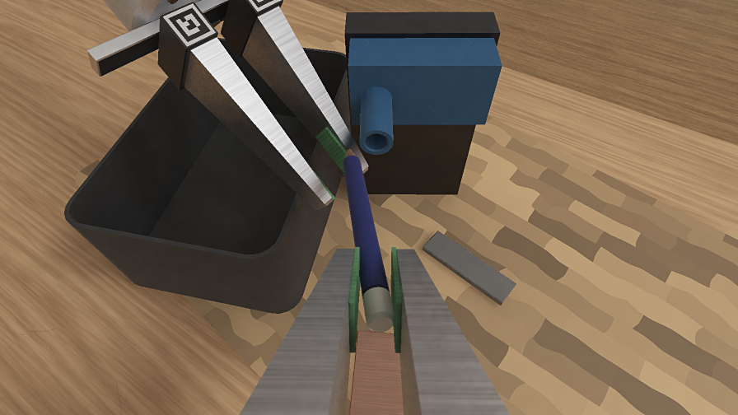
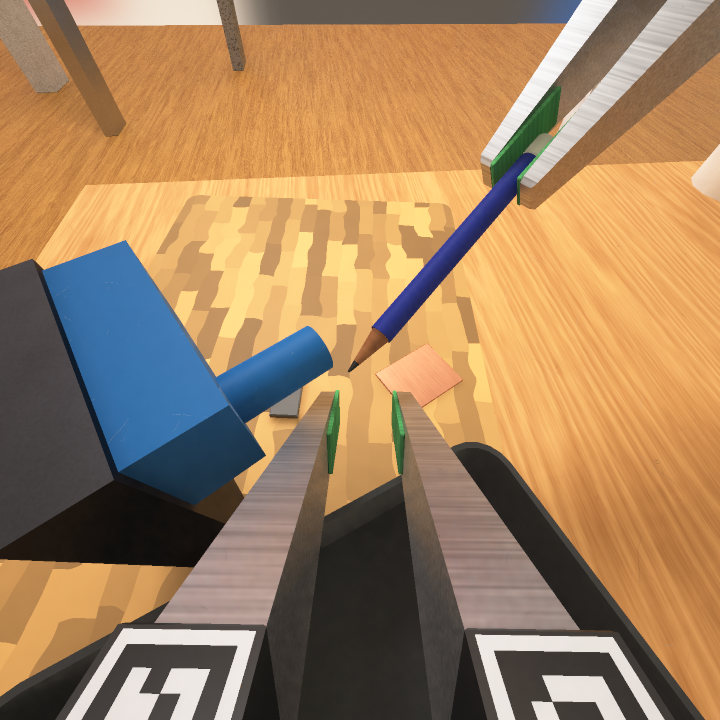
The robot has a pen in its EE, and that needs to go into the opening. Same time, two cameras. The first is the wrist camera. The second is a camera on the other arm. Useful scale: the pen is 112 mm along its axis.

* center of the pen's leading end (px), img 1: [348, 147]
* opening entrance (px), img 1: [376, 142]
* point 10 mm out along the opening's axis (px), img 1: [376, 157]
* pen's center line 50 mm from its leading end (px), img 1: [358, 202]
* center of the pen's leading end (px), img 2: [348, 371]
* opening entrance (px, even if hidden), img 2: [318, 347]
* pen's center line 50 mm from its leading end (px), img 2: [442, 263]
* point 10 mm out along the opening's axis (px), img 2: [342, 333]
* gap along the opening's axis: 2.4 mm
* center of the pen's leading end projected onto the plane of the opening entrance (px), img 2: [342, 375]
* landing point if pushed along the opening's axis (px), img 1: [349, 144]
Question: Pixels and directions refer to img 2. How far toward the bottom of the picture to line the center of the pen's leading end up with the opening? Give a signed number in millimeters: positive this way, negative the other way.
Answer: -12.4
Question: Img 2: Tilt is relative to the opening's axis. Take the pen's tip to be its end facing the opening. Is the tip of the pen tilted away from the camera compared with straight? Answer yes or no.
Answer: yes
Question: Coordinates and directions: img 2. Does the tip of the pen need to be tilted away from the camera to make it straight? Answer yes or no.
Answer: no
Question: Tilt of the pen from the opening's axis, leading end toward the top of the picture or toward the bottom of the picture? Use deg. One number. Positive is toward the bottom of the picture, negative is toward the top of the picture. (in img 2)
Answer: 17
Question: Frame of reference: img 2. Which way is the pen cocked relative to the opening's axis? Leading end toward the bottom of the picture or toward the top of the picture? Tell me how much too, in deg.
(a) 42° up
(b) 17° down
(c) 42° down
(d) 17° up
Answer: b
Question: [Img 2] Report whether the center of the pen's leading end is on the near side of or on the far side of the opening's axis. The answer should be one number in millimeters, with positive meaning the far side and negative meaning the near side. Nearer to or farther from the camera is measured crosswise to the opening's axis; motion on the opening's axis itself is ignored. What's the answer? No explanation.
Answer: -5.9
